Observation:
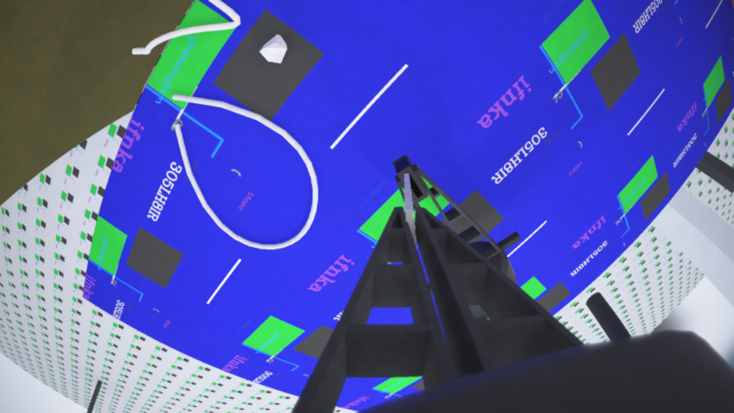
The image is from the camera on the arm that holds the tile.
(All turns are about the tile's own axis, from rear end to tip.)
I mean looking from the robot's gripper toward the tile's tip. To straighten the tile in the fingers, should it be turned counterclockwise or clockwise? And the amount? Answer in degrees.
Clockwise, 9 deg
